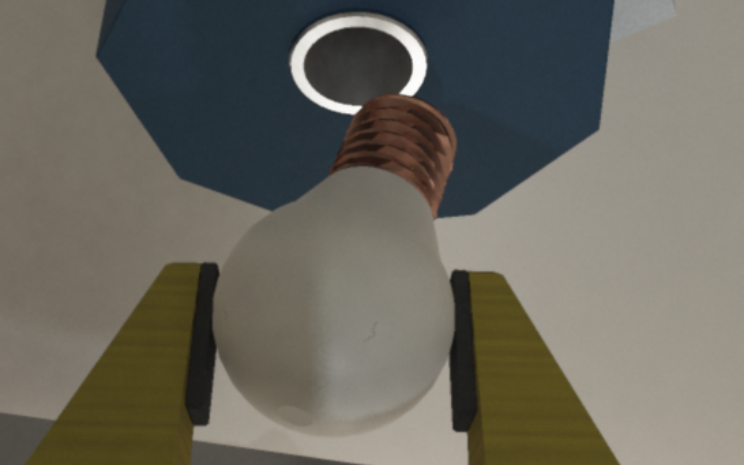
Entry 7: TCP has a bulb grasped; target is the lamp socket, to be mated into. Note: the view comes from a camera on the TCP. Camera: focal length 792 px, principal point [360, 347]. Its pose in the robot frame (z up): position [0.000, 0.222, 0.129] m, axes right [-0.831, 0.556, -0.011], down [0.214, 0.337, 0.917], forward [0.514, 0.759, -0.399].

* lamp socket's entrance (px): [358, 69]
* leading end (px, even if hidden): [404, 136]
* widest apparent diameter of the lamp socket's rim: 110 px
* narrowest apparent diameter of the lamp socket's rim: 79 px
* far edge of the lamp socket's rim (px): [359, 106]
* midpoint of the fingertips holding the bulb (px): [335, 277]
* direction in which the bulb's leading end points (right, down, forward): [0.28, -0.79, 0.55]
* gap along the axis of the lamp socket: 11.9 mm
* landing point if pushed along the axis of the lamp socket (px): [404, 76]
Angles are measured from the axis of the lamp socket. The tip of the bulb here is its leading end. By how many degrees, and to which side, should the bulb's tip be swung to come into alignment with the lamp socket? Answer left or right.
16 degrees, left
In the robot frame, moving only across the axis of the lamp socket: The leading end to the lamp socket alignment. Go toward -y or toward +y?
-y
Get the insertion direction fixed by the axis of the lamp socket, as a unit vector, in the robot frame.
[0.00, 0.00, -1.00]
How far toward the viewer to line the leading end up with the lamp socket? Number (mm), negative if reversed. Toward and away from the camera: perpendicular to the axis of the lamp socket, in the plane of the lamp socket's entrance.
+1.7
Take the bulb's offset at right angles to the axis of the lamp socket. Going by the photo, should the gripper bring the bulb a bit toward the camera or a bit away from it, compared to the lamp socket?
A bit toward the camera, 1.7 mm.
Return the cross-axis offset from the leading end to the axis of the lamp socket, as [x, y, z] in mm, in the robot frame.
[5.2, -5.3, 0.0]
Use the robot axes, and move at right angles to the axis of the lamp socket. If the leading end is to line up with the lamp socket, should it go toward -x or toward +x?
+x
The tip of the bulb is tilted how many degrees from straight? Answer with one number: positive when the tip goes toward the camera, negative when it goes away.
-12°
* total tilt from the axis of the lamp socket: 19 degrees
